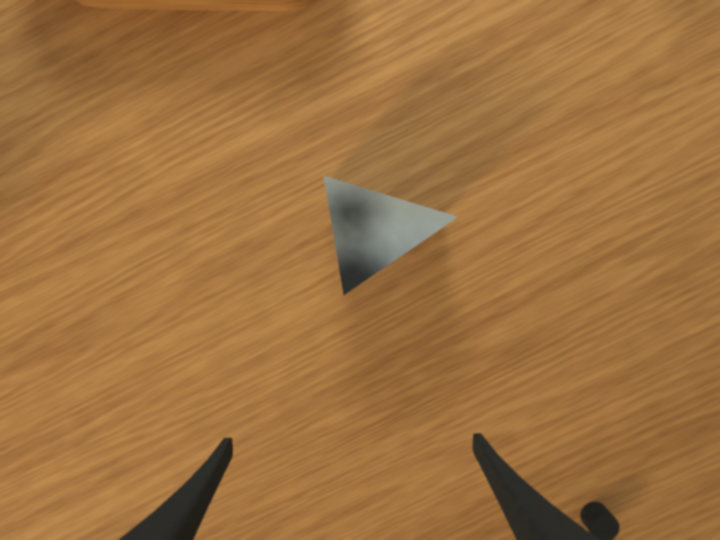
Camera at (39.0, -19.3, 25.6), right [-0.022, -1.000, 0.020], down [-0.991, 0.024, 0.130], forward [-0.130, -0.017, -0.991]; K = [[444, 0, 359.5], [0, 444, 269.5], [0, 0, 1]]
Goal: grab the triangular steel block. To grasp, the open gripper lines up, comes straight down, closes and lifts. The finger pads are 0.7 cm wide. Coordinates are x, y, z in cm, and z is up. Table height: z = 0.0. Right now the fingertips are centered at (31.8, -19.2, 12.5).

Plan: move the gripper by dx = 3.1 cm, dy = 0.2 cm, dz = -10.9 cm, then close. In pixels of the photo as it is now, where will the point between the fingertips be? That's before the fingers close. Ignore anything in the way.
(346, 286)

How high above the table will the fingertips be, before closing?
1.6 cm

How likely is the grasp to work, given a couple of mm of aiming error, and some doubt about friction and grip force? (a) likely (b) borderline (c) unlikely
c
